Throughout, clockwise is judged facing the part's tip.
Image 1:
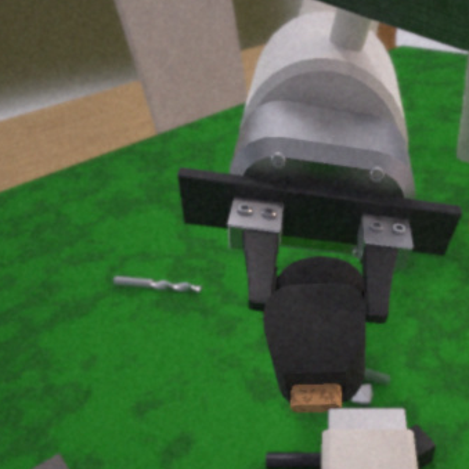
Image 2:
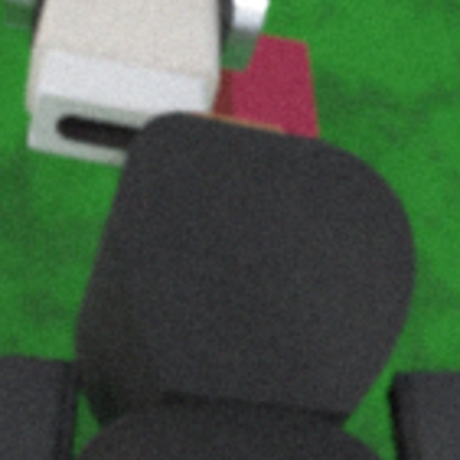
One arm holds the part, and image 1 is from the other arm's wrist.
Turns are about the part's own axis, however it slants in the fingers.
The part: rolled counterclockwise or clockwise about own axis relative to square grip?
Counterclockwise

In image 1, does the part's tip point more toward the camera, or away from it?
Toward
